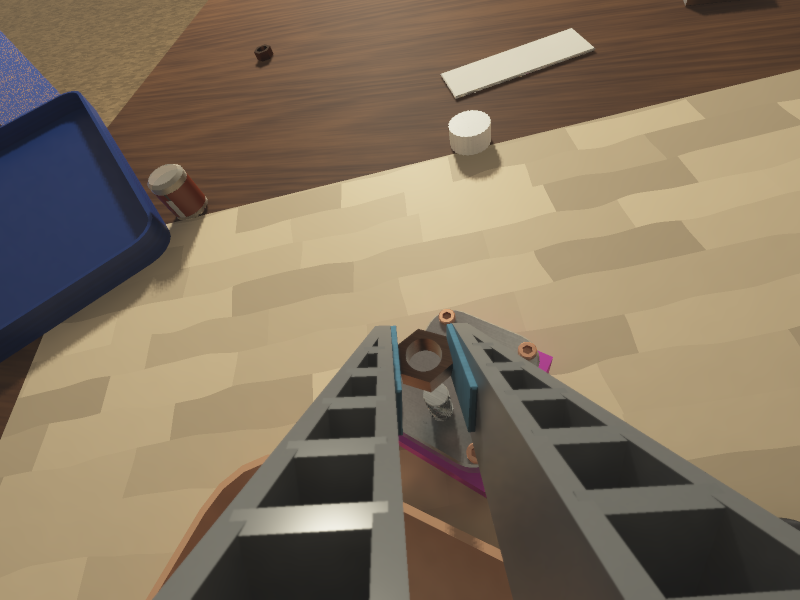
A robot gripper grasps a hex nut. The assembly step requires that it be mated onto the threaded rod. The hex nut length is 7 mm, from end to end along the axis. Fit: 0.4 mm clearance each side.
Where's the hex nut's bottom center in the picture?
[425, 366]
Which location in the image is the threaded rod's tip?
[435, 393]
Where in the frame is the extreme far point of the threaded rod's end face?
[431, 382]
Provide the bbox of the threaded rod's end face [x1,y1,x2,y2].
[423, 381, 448, 406]
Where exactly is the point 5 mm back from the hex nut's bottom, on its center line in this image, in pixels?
[424, 357]
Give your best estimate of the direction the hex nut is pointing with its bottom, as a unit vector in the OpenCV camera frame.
[0.10, 0.54, 0.84]
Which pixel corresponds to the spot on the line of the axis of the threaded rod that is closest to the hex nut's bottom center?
[425, 366]
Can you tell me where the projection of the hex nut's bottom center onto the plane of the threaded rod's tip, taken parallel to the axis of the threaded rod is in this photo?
[435, 393]
